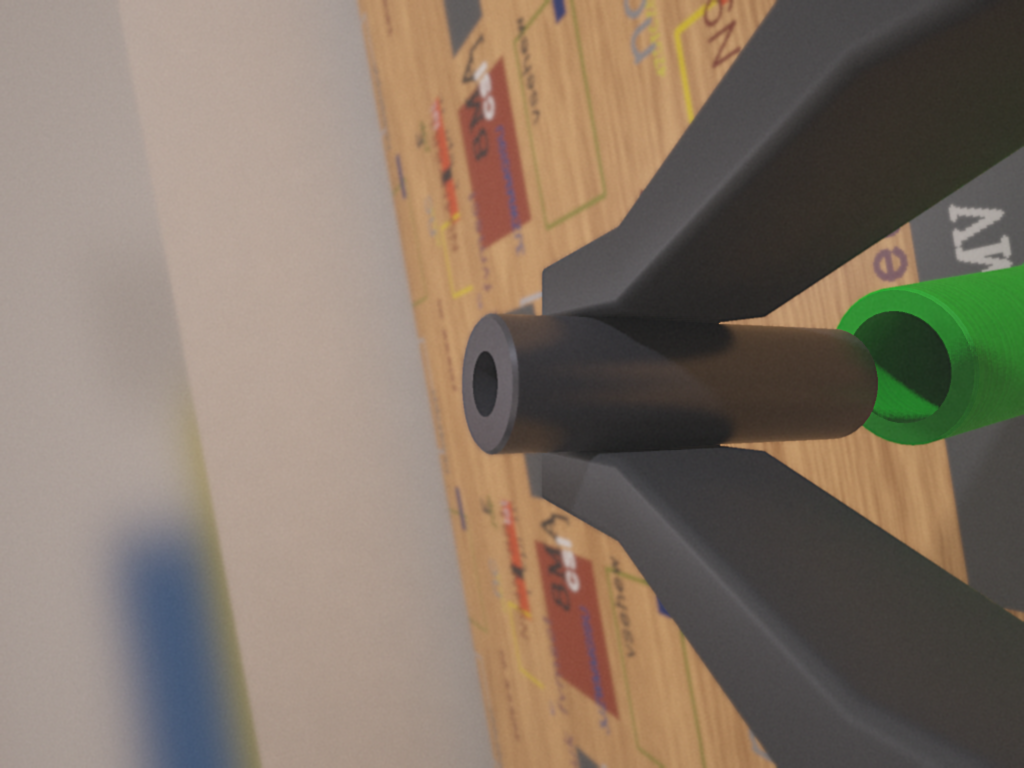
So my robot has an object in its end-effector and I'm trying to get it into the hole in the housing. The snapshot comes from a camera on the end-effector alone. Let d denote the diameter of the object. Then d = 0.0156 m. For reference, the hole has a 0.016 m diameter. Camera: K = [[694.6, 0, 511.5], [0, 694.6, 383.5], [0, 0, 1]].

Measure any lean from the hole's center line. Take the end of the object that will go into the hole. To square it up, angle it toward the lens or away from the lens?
Toward the lens
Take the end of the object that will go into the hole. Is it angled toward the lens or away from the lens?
Away from the lens
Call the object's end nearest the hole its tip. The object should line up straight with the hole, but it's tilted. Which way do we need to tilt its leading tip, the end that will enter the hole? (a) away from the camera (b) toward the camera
b
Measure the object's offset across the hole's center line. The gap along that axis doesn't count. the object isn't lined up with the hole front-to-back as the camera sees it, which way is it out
back, away from the camera
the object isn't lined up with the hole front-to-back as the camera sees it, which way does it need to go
forward, toward the camera
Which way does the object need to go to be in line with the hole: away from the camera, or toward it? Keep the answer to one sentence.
It needs to go toward the camera.
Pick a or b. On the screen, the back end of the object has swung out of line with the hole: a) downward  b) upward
b
